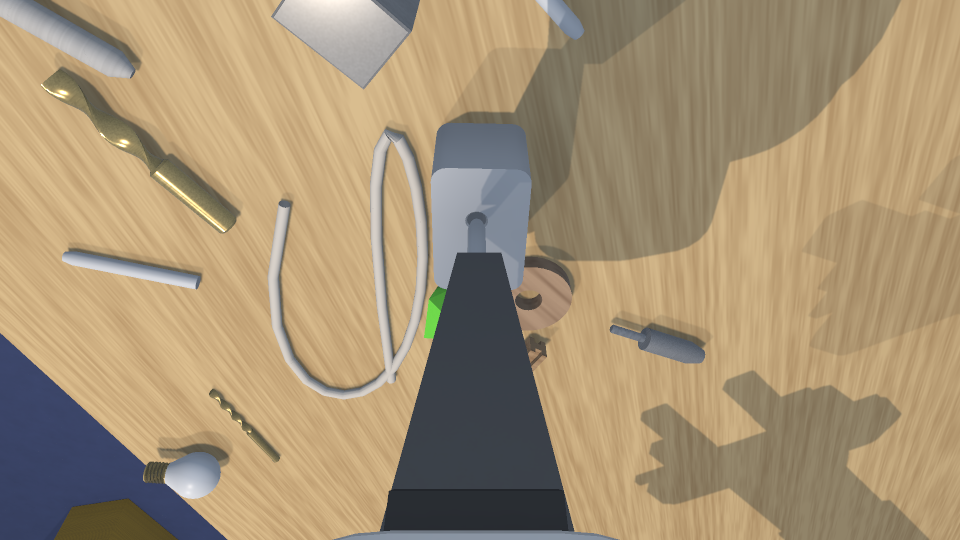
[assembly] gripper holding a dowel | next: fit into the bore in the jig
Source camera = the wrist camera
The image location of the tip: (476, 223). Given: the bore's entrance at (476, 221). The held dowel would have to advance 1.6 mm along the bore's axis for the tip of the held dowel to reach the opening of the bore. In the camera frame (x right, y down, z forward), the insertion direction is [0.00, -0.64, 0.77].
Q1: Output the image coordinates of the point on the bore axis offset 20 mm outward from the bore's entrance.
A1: (476, 257)

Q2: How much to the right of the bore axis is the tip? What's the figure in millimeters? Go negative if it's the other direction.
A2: 0.0

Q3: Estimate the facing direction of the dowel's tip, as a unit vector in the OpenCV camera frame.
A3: [0.00, -0.63, 0.77]

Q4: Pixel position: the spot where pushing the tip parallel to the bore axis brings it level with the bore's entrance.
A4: (476, 221)

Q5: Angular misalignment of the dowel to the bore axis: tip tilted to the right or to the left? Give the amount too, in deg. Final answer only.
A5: 0°

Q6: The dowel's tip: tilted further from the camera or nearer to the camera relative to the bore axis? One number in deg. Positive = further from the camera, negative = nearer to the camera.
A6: 0

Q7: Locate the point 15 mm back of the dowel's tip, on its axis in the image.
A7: (476, 250)
